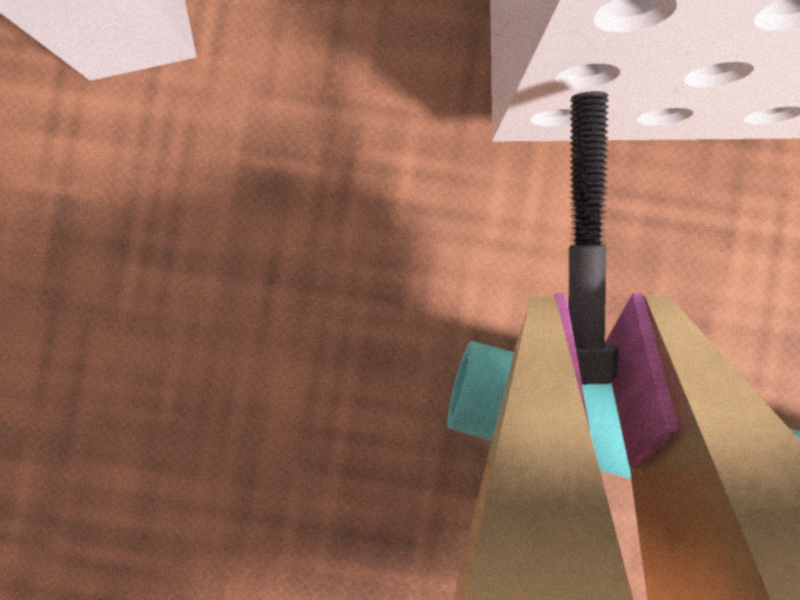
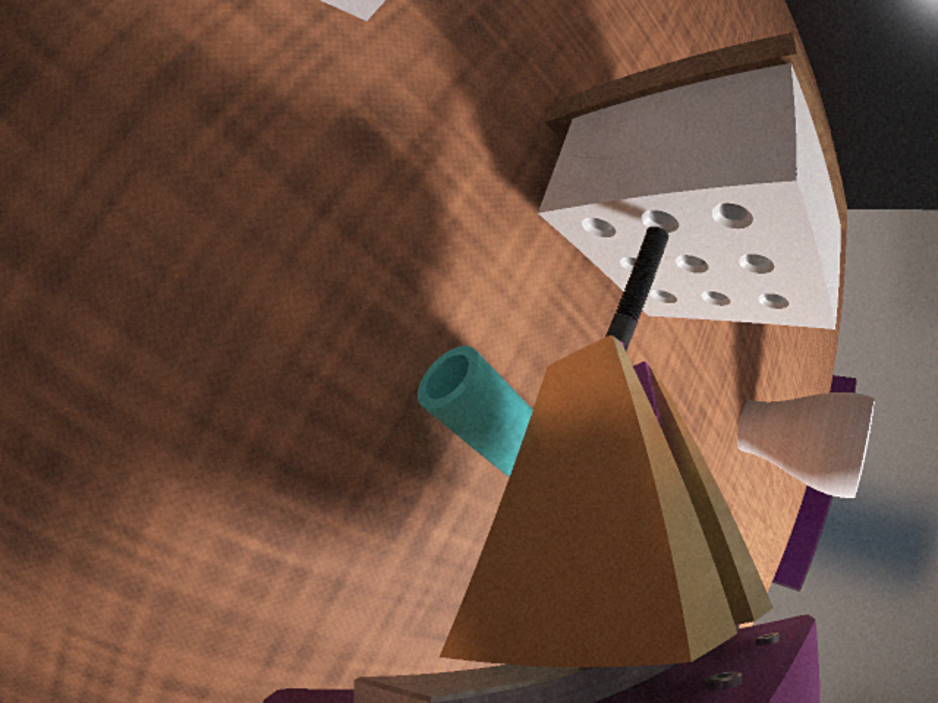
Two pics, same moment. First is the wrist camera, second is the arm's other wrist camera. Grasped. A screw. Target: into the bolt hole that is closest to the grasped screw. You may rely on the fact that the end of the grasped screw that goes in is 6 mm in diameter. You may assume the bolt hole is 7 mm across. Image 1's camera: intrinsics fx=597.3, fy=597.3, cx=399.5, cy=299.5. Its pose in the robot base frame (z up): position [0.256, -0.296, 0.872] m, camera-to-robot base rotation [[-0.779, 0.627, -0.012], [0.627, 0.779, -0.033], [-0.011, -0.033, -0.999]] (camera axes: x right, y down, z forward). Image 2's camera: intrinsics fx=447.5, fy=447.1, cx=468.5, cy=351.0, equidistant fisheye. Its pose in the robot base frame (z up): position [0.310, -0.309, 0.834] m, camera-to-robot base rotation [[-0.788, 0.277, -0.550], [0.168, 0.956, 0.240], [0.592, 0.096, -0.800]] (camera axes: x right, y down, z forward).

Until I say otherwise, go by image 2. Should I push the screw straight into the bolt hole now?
Not yet. Swing the screw's rear end 6 deg to the right and 4 deg toward the viewer, pivoting on its tip. Then push it straight in.

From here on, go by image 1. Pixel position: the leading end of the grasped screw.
[589, 95]

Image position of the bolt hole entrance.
[587, 76]

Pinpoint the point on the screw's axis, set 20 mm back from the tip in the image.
[587, 223]

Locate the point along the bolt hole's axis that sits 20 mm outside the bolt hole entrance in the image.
[590, 202]

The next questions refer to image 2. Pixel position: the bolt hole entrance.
[660, 221]

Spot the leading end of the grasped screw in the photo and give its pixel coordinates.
[658, 232]

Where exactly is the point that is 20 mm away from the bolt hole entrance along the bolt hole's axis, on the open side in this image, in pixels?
[642, 293]

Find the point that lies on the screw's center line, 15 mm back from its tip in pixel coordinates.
[638, 285]

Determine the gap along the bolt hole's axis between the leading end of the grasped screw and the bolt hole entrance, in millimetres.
3

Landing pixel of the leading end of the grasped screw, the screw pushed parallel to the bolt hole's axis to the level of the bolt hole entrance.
[660, 222]

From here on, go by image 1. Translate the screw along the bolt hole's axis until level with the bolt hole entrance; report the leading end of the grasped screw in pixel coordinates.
[589, 76]

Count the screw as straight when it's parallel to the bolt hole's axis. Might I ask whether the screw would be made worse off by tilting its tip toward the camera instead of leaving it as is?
Yes

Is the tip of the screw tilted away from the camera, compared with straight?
No
